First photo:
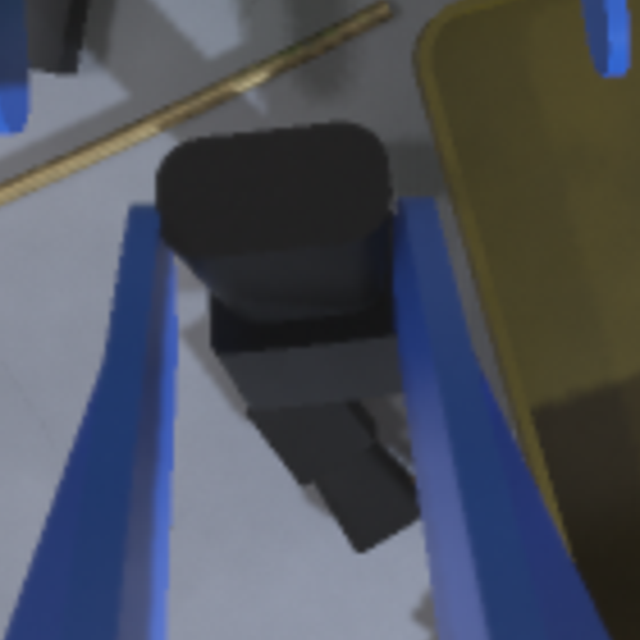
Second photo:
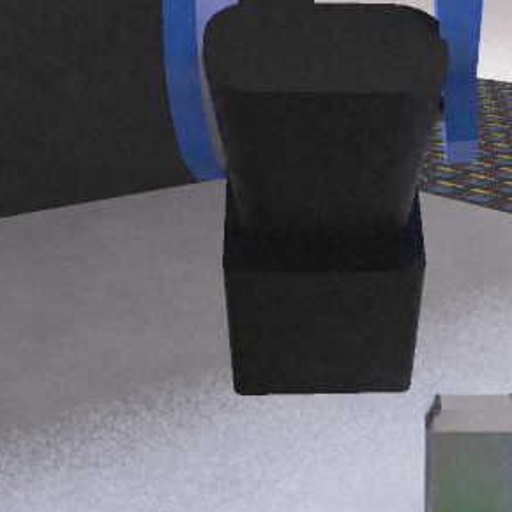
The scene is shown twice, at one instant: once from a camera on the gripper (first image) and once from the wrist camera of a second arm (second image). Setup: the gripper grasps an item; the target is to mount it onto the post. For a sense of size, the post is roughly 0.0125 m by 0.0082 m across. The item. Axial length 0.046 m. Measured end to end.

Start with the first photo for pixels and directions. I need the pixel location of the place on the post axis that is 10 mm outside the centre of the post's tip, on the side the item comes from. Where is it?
(168, 284)

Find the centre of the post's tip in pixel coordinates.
(180, 272)

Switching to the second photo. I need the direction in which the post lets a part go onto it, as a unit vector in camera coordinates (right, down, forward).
[-0.01, 0.95, 0.31]

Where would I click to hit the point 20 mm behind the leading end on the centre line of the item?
(323, 231)

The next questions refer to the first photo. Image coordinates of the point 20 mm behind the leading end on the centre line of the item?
(306, 285)

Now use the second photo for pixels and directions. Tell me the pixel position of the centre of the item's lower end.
(321, 338)

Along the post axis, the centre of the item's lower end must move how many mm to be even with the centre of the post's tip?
4.7 mm

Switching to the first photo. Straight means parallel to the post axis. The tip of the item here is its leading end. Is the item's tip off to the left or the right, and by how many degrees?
The right, 5°

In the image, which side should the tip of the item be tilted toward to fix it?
Left

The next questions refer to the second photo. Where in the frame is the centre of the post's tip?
(476, 401)

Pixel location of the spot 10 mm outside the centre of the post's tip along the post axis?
(478, 324)

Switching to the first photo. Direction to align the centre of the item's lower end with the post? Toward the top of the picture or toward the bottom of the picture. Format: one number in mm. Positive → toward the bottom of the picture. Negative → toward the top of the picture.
-7.9

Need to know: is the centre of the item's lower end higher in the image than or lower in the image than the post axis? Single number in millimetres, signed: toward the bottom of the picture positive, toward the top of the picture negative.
+7.9

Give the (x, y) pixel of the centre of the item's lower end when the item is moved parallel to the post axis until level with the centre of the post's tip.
(328, 333)

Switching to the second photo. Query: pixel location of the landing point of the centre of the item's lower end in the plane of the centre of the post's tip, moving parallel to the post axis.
(322, 373)

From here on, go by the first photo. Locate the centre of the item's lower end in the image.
(326, 340)

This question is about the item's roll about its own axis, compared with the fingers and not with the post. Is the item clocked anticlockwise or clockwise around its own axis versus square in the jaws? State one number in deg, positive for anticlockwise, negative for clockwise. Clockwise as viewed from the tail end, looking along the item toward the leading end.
+2

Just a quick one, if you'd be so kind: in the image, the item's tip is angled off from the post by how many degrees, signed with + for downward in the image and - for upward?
+31°
